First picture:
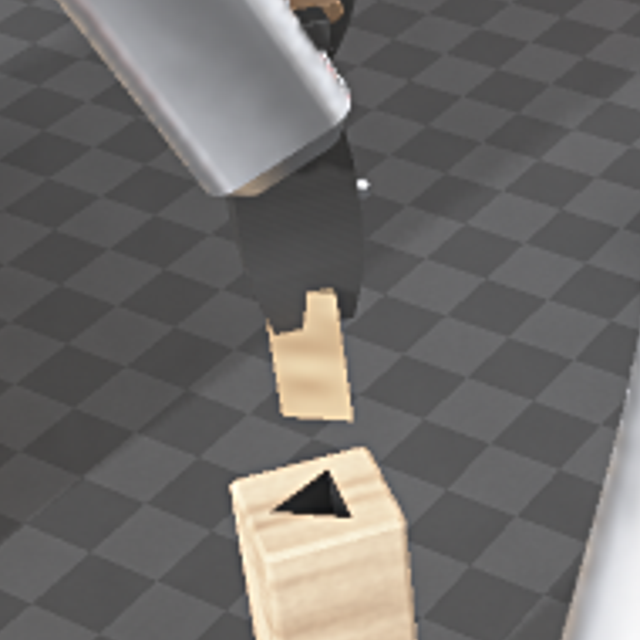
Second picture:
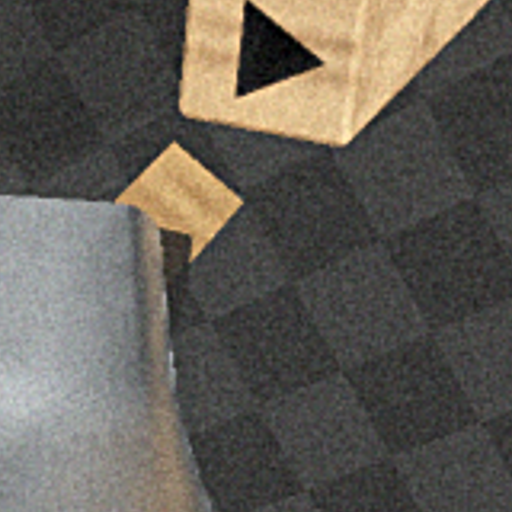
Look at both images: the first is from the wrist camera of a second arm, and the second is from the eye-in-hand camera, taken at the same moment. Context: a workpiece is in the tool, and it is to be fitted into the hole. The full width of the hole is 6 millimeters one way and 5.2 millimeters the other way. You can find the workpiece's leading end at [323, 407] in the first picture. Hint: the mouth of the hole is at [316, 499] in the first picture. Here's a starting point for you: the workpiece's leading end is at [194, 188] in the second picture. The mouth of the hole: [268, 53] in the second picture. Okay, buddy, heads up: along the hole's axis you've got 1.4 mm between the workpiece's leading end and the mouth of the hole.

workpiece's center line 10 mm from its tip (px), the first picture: [306, 289]
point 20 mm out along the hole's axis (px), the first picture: [285, 262]
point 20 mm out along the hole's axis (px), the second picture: [127, 171]
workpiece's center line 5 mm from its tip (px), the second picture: [161, 224]
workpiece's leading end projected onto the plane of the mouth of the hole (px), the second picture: [203, 180]
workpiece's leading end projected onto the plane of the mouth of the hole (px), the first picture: [325, 421]
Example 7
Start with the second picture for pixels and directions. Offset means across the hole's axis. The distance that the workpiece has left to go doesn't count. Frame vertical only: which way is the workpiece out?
Toward the bottom
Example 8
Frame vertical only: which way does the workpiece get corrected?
Toward the top
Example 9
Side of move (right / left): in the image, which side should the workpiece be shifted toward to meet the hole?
Right
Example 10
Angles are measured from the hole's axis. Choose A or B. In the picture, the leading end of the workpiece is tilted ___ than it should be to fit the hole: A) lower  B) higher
B
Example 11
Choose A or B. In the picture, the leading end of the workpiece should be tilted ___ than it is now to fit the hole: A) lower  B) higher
A
